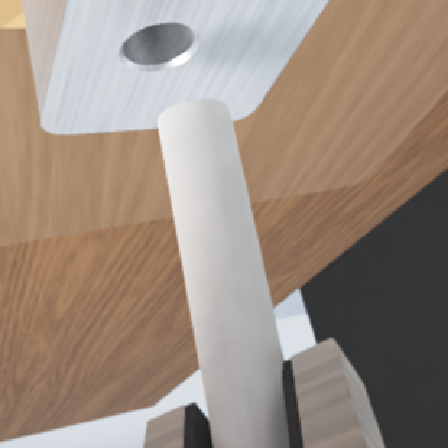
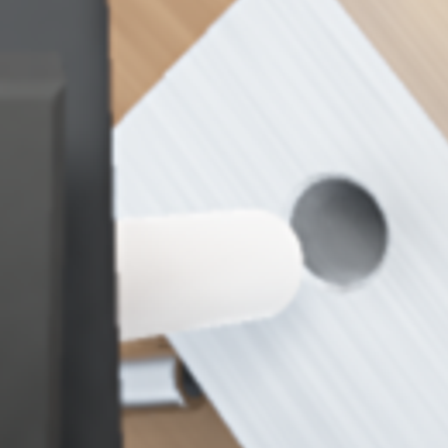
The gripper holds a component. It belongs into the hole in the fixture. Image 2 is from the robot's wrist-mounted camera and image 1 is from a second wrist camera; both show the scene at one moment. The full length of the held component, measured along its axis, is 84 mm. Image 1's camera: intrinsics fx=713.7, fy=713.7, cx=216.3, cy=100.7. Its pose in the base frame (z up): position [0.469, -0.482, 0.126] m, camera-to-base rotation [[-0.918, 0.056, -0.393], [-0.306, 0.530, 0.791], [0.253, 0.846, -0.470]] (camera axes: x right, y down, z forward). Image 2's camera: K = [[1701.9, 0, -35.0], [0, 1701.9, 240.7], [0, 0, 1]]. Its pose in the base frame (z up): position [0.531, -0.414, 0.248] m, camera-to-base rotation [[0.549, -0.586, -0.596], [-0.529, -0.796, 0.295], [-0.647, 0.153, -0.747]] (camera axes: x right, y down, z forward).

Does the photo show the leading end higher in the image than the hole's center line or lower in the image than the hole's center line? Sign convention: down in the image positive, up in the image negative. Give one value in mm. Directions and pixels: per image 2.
0.8

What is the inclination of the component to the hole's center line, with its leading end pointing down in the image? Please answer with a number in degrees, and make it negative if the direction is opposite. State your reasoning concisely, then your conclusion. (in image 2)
Leading end at (254, 263)
20 mm back along its center line: (162, 275)
If it were straight, that would be at (166, 291)
The difference has a component of 17.0 px up in the image
At about 8.47 px/mm, that's 17.0 / 8.47 = 2.0 mm
Its rear end leans asin(2.0 / 20) = 6° that way, so its leading end points down in the image
=> 6

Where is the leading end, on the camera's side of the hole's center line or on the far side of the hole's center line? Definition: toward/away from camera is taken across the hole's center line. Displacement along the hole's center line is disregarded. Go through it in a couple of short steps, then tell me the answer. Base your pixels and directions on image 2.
Image 2: leading end at (254, 263), hole at (333, 232)
Image 1: leading end at (193, 115), hole at (159, 48)
Let g be the gap along the axis, d the offset away from image 2's camera, and s the offset downward in image 2
s ≈ 0.8 mm
In image 2 it looks 10.5 mm out along the axis: 0.5 g + 0.87 d = 10.5
In image 1 it looks 13.9 mm out along the axis: 0.84 g + 0.38 d - 0.4 s = 13.9
Solving: g = 15.5 mm, d = 3.2 mm
=> Far side

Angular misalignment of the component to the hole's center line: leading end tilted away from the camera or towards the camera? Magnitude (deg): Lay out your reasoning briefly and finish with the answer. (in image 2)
If it were straight, the component would be seen about 33° from end-on
It's seen about 33° from end-on
Its rear end leans 33 - 33 = 0°
=> 0°

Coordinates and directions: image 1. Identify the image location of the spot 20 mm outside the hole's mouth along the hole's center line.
(183, 136)

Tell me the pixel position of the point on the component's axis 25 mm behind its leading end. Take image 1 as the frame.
(218, 244)

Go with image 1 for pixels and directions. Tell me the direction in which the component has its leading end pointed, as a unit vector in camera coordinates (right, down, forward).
[-0.19, -0.89, 0.41]

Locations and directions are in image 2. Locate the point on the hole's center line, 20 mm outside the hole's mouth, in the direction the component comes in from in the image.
(255, 257)

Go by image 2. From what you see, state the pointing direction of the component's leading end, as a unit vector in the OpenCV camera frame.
[0.67, -0.06, 0.74]

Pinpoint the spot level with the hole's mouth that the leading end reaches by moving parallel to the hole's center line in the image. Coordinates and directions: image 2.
(315, 245)

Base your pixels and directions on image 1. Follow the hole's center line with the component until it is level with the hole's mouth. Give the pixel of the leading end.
(175, 49)
